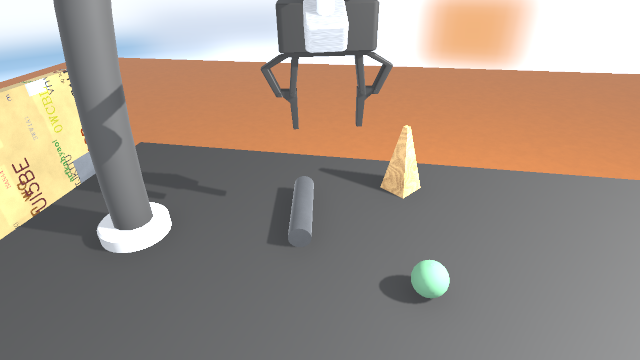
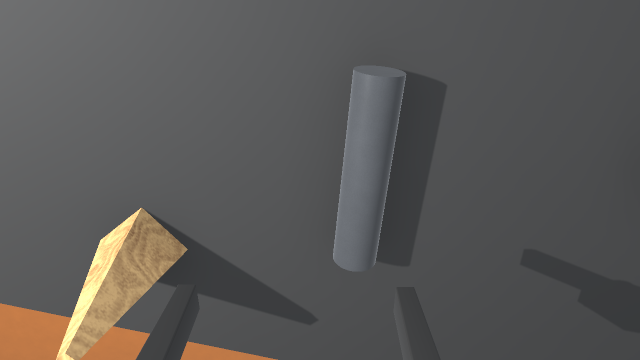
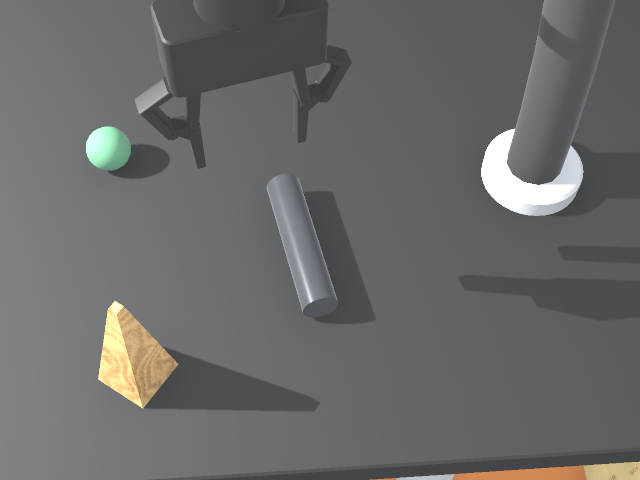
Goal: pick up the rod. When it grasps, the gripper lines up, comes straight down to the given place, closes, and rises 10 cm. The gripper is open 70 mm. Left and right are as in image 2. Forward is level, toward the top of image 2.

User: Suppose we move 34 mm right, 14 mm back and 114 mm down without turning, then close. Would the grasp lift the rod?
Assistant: No

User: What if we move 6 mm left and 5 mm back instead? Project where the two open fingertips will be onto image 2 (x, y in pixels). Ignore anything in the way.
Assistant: (182, 307) and (376, 310)

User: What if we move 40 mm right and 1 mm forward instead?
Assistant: (310, 296) and (508, 298)
